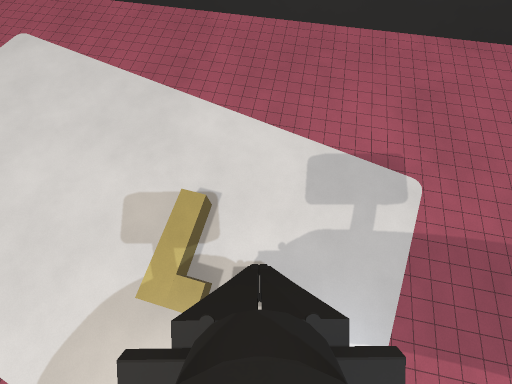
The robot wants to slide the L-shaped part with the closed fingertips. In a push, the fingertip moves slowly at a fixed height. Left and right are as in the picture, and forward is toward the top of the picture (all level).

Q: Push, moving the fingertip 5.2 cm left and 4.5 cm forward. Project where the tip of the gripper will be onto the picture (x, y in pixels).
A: (190, 213)

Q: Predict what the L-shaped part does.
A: It slides, and turns counterclockwise by about 20° (seen from above).

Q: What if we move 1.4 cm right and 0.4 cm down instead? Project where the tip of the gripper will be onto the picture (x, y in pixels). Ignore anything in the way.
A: (279, 276)
